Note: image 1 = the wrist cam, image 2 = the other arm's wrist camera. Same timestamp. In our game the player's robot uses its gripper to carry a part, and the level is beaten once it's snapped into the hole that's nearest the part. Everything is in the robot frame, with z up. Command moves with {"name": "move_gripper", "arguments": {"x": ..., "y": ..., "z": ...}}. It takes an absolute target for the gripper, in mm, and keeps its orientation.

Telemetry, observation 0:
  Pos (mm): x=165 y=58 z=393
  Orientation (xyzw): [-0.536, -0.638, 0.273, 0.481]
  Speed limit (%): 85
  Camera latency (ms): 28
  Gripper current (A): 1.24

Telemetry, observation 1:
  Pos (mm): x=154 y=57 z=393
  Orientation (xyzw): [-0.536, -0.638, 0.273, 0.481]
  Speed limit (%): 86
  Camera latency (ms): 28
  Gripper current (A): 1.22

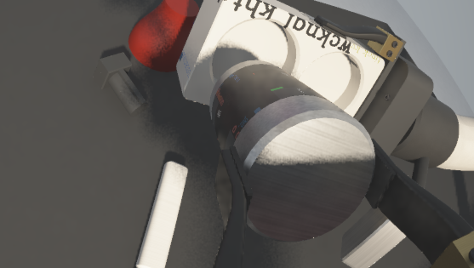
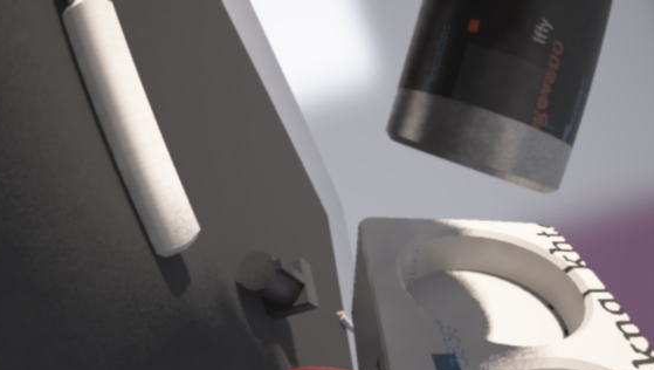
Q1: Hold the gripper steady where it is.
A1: {"name": "move_gripper", "arguments": {"x": 154, "y": 57, "z": 393}}
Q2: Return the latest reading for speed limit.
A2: 86%
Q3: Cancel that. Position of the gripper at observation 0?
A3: x=165 y=58 z=393
